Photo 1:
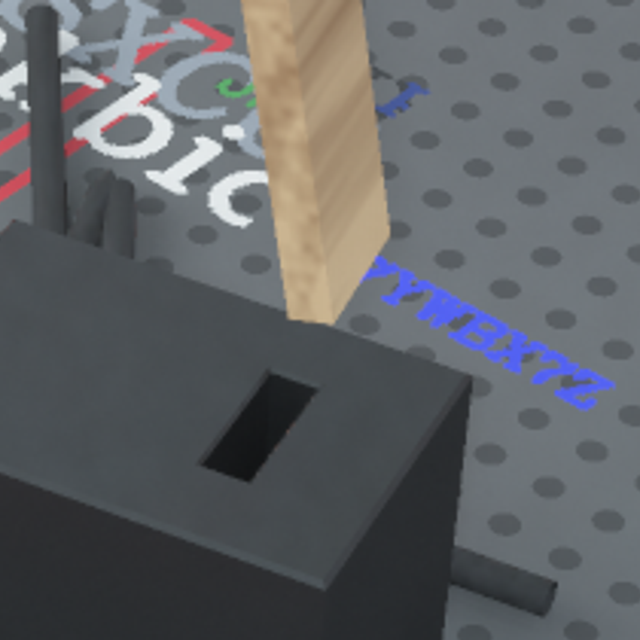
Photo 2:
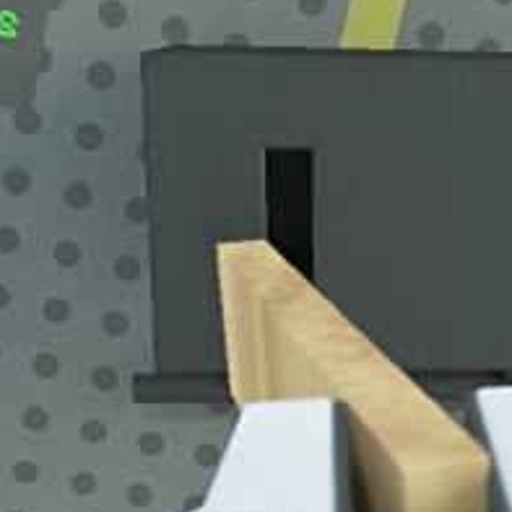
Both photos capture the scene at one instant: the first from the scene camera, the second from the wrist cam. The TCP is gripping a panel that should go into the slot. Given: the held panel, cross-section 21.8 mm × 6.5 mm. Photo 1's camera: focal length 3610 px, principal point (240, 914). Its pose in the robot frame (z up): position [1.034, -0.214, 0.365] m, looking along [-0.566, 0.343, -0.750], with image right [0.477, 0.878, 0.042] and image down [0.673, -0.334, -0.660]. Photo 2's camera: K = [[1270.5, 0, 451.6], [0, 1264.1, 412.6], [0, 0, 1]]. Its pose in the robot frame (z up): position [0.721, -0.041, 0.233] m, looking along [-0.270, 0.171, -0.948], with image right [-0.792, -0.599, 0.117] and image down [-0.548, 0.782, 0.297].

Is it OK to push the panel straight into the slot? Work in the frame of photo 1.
No. Tilt the panel's back end 10.3° right and 4.4° towards the camera, pivoting on its tip. Roll it 3.6° clockwise, as seen from its back end. Shift the panel 9.6 mm left and 7.2 mm towards the camera. Then push it straight in.
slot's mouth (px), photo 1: (260, 423)
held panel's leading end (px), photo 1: (340, 277)
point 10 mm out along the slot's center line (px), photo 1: (263, 368)
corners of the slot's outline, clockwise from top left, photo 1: (271, 369), (318, 385), (249, 480), (201, 463)
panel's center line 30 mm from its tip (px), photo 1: (314, 85)
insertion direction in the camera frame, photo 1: [-0.04, 0.66, 0.75]
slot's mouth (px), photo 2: (289, 223)
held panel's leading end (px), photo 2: (247, 317)
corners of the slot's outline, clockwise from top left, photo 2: (264, 149), (313, 150), (314, 293), (267, 293)
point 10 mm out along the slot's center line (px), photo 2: (289, 233)
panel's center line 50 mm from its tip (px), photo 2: (322, 420)
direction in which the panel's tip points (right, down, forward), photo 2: [-0.31, -0.29, 0.91]
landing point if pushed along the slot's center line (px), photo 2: (251, 287)
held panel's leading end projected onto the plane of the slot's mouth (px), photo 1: (331, 395)
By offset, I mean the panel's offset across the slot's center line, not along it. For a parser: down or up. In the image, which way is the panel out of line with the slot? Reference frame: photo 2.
down
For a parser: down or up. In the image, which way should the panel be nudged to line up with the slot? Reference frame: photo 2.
up
